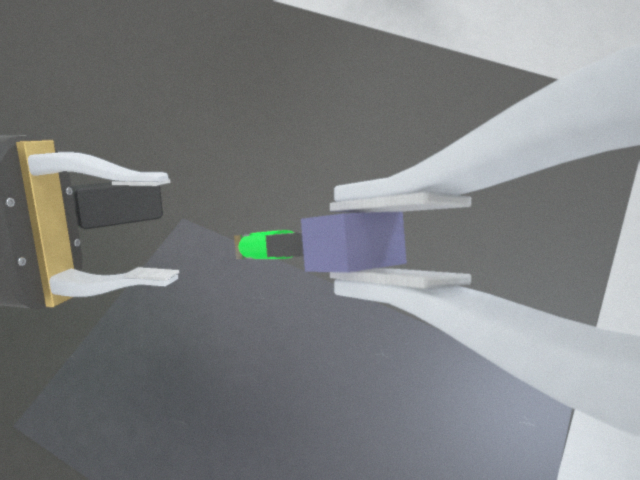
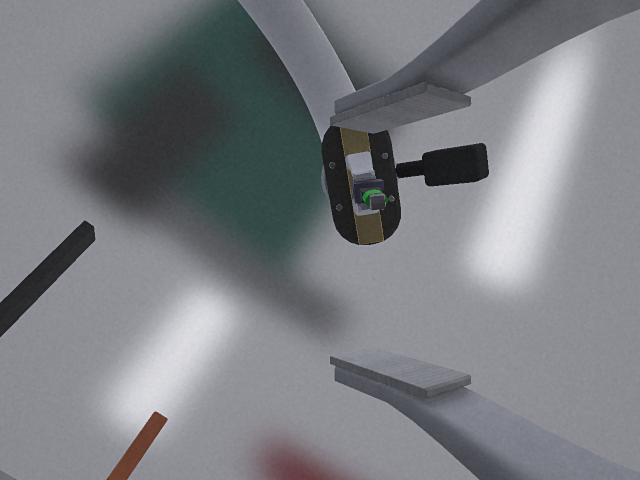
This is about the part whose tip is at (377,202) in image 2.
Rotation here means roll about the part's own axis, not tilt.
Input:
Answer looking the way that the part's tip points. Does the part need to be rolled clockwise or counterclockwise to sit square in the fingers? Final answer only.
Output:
Clockwise

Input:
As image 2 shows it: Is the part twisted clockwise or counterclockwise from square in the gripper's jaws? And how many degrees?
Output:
4 degrees clockwise

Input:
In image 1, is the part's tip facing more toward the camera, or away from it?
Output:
Away

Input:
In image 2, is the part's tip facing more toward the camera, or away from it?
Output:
Toward
